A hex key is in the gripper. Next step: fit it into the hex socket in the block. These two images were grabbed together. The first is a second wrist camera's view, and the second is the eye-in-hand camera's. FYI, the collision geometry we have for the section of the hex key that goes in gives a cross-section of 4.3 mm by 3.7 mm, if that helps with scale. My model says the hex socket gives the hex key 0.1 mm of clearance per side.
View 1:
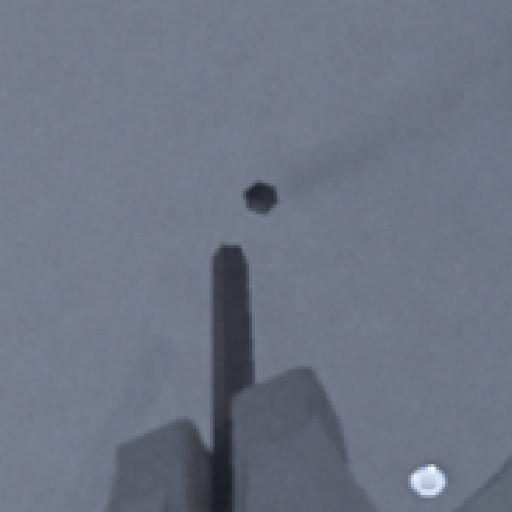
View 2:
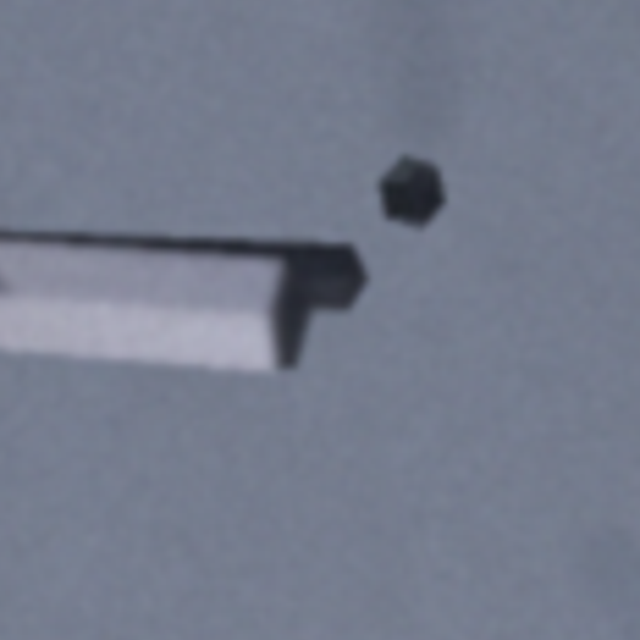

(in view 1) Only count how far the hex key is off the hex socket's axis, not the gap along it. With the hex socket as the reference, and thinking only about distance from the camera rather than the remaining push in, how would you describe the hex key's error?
Further from the camera than the target
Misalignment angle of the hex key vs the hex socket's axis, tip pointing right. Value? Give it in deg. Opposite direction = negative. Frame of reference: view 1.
-2
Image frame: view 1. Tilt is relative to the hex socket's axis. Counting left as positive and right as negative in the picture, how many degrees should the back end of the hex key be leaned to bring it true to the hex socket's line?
2°
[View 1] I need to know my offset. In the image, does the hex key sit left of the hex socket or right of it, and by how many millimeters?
Left of it, 3.6 mm
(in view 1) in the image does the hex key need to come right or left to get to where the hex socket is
right
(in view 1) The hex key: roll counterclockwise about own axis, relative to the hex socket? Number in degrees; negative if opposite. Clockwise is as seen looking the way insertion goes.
13
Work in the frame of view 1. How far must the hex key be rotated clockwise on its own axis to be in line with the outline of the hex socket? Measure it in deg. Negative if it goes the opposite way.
13
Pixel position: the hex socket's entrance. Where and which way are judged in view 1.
(261, 198)
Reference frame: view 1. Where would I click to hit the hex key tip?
(229, 258)
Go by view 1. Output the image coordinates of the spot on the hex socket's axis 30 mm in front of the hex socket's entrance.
(260, 285)
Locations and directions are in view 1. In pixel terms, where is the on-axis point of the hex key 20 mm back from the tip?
(231, 322)
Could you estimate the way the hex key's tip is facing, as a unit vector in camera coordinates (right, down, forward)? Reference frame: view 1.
[0.00, -0.33, 0.94]
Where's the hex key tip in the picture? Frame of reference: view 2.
(334, 276)
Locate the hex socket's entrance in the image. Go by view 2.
(411, 192)
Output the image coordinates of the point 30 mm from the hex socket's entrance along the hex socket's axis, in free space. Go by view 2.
(211, 194)
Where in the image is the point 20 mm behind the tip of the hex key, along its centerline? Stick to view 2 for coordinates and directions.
(192, 275)
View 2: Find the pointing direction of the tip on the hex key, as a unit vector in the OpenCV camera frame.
[0.35, 0.09, 0.93]
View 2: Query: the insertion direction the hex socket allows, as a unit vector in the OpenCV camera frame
[0.36, 0.06, 0.93]
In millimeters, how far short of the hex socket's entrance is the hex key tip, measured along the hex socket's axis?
14.3 mm
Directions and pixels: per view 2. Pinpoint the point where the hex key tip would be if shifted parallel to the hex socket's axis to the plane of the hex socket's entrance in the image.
(422, 270)
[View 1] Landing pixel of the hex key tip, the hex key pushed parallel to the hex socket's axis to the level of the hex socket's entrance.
(231, 219)
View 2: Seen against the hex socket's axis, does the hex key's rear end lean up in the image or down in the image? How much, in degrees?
2° up
